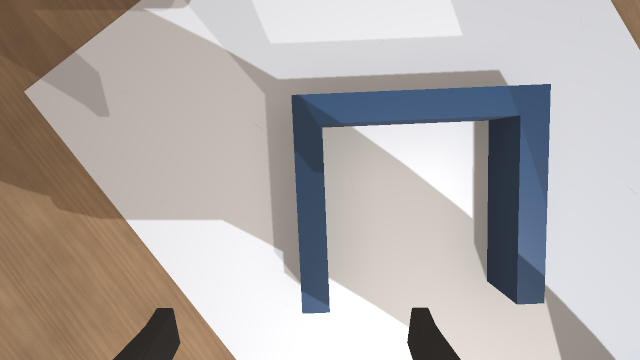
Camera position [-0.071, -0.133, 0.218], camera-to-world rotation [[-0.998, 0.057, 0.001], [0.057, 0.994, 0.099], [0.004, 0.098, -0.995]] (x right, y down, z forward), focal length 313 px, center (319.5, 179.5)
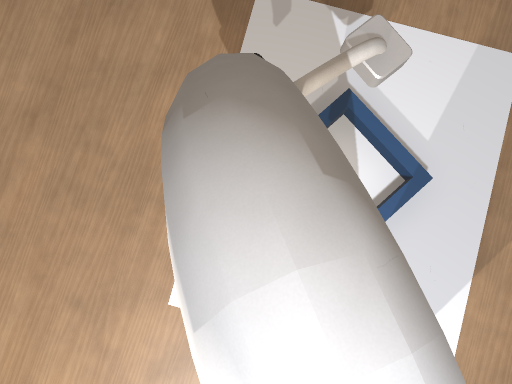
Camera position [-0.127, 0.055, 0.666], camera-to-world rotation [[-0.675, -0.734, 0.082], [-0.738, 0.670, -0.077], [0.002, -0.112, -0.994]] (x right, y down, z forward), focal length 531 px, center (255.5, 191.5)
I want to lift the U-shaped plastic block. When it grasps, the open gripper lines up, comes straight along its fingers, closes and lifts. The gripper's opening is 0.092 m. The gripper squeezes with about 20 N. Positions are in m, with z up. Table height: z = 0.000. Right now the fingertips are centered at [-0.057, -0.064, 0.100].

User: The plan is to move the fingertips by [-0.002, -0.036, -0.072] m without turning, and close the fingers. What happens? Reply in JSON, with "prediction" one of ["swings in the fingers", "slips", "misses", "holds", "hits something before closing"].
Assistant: {"prediction": "holds"}

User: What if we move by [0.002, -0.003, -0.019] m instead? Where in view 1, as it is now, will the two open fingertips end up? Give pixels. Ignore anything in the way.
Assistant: [189, 297] and [391, 296]
